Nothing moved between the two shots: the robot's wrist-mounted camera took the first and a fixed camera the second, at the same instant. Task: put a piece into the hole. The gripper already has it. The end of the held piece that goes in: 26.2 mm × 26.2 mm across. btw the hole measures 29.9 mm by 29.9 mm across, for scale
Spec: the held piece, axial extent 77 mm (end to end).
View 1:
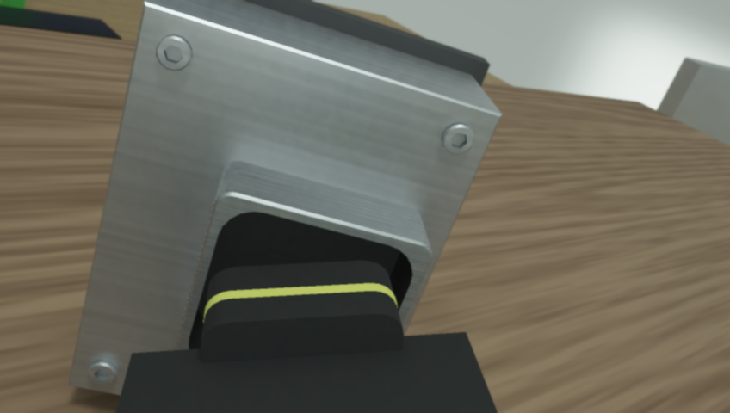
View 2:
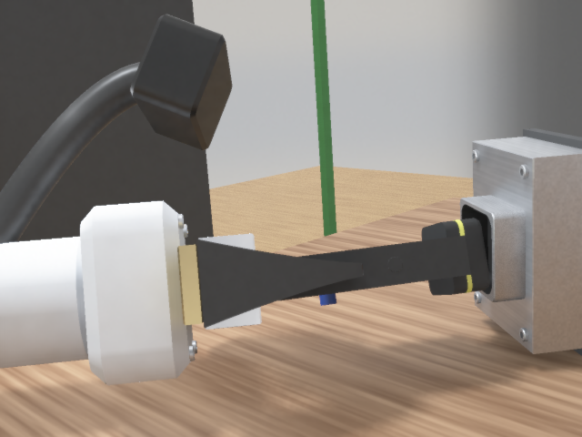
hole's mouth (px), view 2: (476, 248)
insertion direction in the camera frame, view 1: [-0.08, -0.45, 0.89]
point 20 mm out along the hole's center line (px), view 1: (297, 401)
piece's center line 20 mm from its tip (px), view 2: (421, 261)
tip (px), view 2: (472, 255)
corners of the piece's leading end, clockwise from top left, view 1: (211, 267), (384, 259), (379, 387), (225, 398)
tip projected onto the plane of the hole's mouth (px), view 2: (477, 254)
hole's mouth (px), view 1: (299, 311)
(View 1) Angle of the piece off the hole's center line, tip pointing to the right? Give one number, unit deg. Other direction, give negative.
-2
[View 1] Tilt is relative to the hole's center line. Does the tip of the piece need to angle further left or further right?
Further right
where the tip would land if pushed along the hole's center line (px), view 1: (301, 324)
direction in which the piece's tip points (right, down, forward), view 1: [-0.12, -0.47, 0.87]
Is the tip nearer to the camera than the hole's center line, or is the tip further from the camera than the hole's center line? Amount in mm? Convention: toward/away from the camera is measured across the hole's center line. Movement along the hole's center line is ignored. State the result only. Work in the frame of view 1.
further, 2.4 mm
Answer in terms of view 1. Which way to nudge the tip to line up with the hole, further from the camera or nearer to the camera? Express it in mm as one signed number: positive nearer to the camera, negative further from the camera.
2.4
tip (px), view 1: (301, 331)
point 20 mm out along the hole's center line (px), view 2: (424, 253)
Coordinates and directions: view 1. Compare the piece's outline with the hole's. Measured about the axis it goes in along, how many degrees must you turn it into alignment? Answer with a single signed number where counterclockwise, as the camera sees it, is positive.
-18 degrees
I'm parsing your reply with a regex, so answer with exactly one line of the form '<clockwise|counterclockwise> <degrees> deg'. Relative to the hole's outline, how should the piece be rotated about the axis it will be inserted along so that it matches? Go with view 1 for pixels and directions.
clockwise 18 deg
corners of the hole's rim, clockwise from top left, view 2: (461, 201), (491, 217), (492, 298), (462, 275)
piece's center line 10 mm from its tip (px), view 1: (304, 376)
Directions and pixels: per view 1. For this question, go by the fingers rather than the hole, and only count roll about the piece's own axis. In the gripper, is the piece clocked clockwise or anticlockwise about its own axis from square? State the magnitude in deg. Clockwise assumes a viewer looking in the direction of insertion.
0 deg
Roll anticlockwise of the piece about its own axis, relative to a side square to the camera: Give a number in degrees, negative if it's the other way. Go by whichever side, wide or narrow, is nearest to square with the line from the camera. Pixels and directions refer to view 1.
-1
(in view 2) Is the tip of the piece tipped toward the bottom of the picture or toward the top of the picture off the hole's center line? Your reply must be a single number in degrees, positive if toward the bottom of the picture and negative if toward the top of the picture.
-2
